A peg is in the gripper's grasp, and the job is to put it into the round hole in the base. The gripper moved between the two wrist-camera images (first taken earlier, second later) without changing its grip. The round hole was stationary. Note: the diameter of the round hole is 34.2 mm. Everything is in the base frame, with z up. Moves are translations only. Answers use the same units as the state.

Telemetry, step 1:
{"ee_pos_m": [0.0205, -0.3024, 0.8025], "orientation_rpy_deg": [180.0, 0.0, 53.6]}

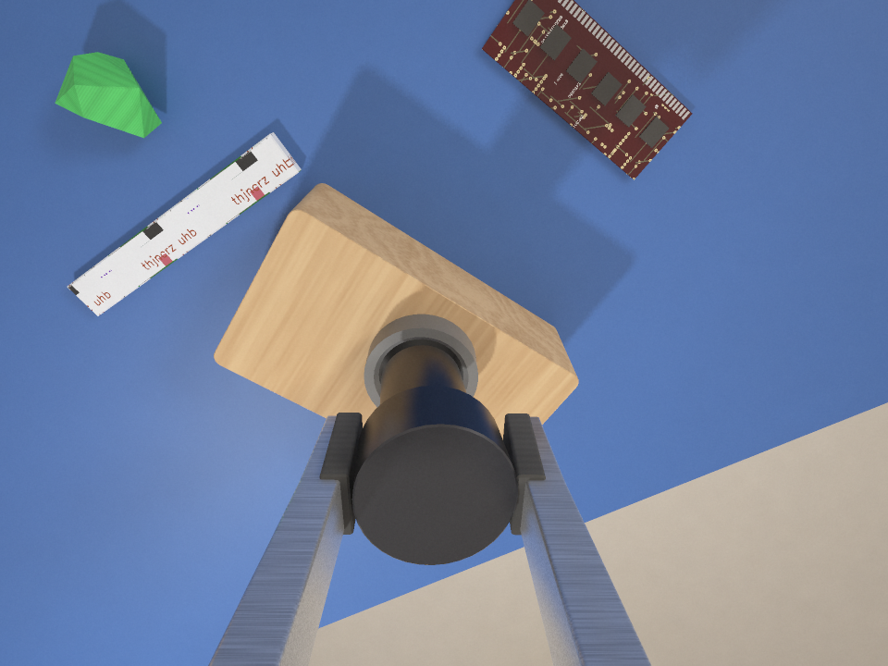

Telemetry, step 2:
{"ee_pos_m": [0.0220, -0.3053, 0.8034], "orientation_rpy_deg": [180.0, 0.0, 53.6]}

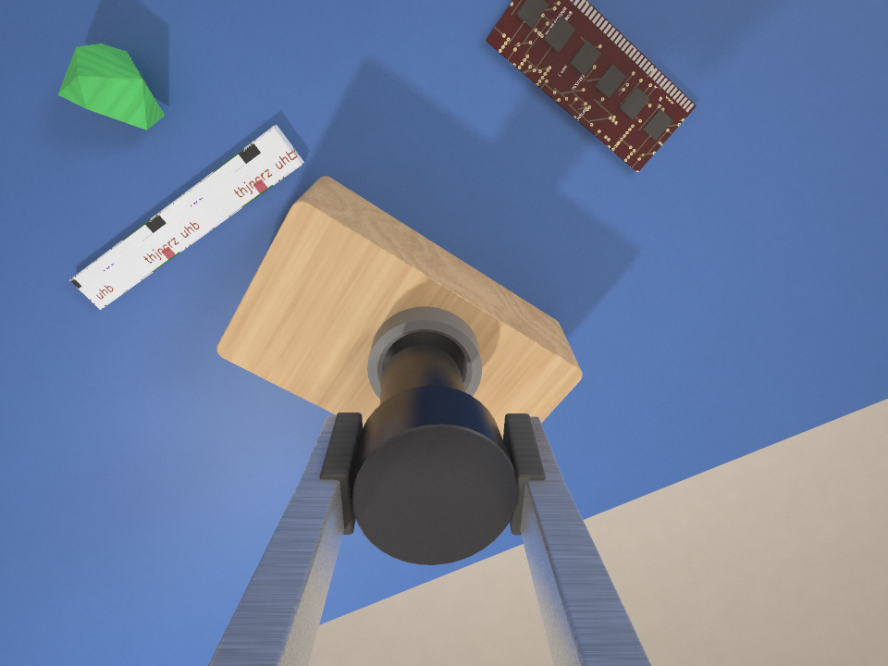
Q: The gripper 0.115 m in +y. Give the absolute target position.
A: [0.0220, -0.1903, 0.8034]

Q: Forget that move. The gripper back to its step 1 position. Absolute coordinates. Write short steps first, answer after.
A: Now at [0.0220, -0.3053, 0.8034]
Move by [-0.0015, 0.0029, -0.0009]
x: 0.0220 - 0.0015 = 0.0205
y: -0.3053 + 0.0029 = -0.3024
z: 0.8034 - 0.0009 = 0.8025
Answer: [0.0205, -0.3024, 0.8025]
